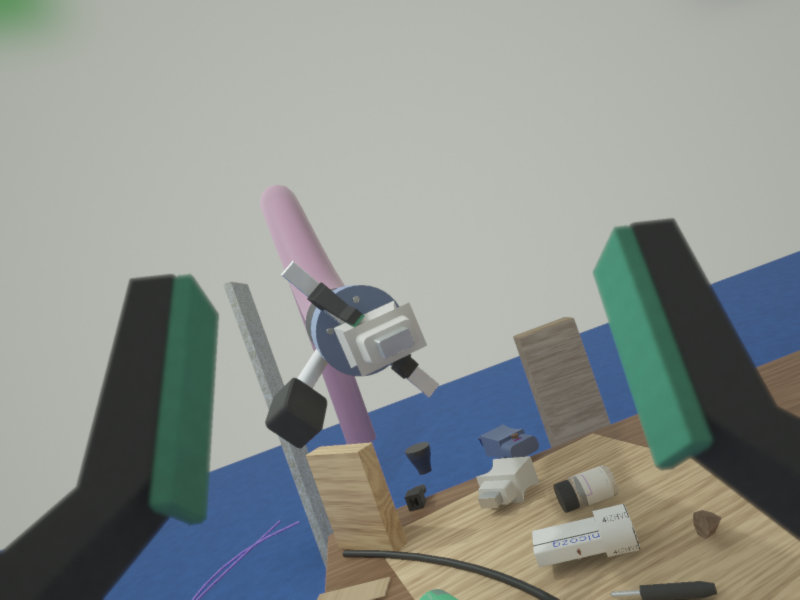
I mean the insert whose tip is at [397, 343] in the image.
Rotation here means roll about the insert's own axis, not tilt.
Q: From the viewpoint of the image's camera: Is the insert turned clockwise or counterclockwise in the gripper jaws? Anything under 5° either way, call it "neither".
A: clockwise
